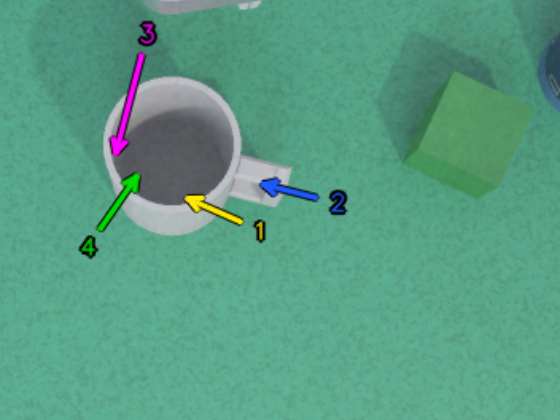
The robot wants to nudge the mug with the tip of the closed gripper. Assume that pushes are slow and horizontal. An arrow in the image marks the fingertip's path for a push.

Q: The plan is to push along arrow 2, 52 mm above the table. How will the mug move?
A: It slides along with almost no turn.
